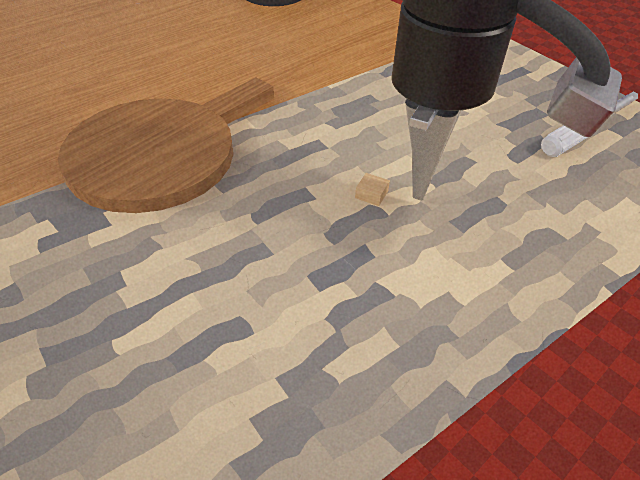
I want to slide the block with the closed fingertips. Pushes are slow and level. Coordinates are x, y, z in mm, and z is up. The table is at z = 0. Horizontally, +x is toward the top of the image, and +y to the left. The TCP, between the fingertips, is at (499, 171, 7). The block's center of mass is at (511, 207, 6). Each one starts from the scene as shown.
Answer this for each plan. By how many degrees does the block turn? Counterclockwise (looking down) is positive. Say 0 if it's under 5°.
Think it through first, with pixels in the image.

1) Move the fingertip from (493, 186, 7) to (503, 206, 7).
Center of mass: (372, 189)
Path: (400, 202) to (375, 194)
Looking along the push, its line passes 6 mm left of the center of mass.
Pushing on the left turns it clockwise.
Answer: -19

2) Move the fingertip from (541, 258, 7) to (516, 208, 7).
Center of mass: (372, 189)
Path: (312, 164) to (371, 183)
Looking along the push, its line passes 5 mm left of the center of mass.
Pushing on the left turns it clockwise.
Answer: -20
